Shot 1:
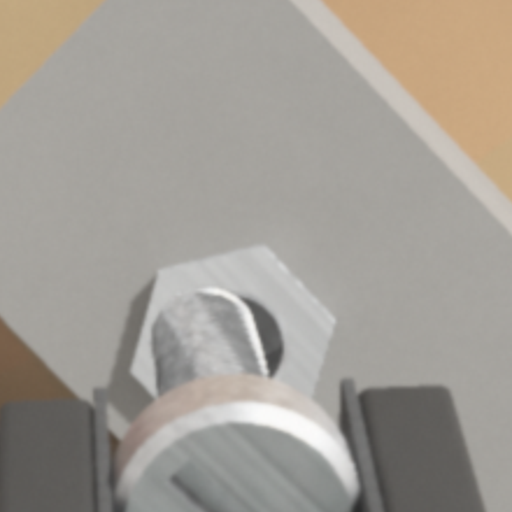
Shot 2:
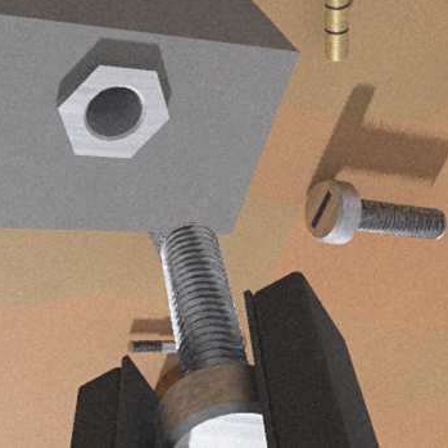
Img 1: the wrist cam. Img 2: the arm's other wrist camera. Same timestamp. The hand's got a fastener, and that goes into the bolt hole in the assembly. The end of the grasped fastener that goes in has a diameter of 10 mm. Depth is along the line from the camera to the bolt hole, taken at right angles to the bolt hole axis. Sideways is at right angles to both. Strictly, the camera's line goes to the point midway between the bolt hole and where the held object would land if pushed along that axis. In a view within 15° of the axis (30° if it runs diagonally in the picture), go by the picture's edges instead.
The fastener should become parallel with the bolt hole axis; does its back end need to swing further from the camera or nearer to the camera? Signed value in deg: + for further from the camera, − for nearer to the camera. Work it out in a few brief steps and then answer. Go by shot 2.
If it were straight, the fastener would be seen about 44° from end-on
It's seen about 37° from end-on
Its back end leans 44 - 37 = 7° nearer to the camera, so its tip points further from the camera
=> 7
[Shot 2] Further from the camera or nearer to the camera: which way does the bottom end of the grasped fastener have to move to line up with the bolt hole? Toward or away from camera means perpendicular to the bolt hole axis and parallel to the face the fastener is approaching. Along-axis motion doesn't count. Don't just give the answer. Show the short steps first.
Tip at (189, 244), bolt hole at (115, 113)
Gap along the axis ≈ 34.3 mm
Pushed straight in, it lands at (132, 136)
Its miss has a component of 28.1 px further from the camera
Scale that way ≈ 4.15 px/mm
Offset = 28.1 / 4.15 = 6.8 mm
=> nearer
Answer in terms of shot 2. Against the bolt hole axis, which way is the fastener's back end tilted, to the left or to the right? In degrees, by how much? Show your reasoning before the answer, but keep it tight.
Tip at (189, 244)
30 mm back along its center line: (215, 373)
If it were straight, that would be at (257, 375)
The difference has a component of 36.0 px to the left
At about 7.09 px/mm, that's 36.0 / 7.09 = 5.1 mm
Its back end leans asin(5.1 / 30) = 10° that way, so its tip points to the right
=> 10° left
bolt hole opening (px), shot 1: (231, 348)
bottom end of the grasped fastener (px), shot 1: (203, 336)
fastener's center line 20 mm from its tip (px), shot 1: (216, 409)
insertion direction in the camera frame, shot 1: [0.16, -0.26, 0.95]
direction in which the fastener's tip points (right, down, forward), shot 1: [0.01, -0.41, 0.91]
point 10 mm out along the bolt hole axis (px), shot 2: (129, 141)
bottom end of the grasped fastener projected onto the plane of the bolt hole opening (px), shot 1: (232, 285)
